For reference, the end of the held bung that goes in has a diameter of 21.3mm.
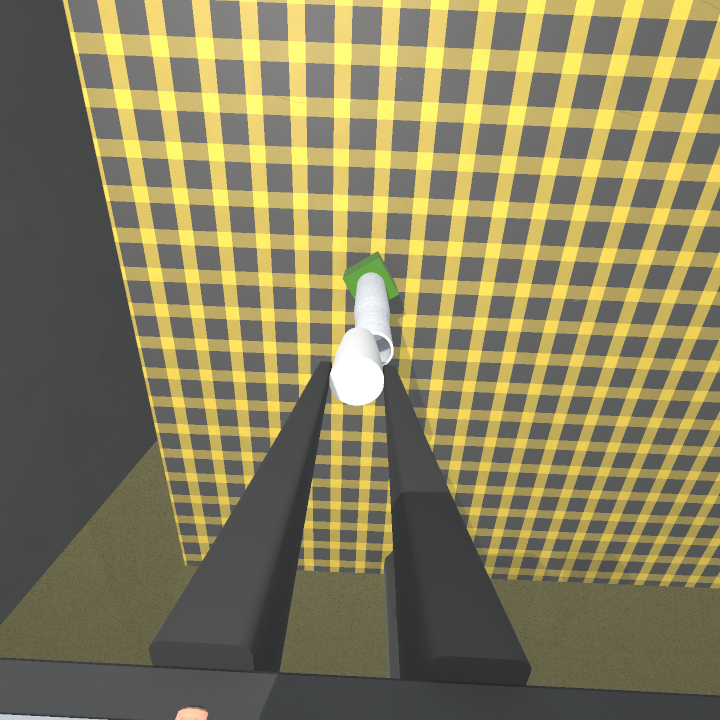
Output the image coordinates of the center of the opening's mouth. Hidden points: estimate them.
(373, 351)
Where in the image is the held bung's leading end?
(358, 343)
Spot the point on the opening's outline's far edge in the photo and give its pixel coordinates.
(373, 367)
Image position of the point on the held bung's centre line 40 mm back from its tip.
(356, 376)
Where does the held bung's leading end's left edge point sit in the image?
(342, 343)
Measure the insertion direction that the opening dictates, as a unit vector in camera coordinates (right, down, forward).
[0.02, -0.41, 0.91]
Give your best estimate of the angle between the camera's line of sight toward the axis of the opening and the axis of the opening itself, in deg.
23 deg
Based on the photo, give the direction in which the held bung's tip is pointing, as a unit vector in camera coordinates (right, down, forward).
[0.02, -0.39, 0.92]
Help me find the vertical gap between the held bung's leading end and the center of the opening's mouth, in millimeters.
30.5 mm
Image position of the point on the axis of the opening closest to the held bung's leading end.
(374, 372)
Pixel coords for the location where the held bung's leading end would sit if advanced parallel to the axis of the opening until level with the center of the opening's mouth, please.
(359, 324)
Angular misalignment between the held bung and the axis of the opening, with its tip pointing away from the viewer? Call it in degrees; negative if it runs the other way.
+1
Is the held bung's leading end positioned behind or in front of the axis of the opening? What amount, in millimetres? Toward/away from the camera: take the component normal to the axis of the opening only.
In front, 17.0 mm
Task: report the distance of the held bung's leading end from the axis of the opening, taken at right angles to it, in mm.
18.8 mm
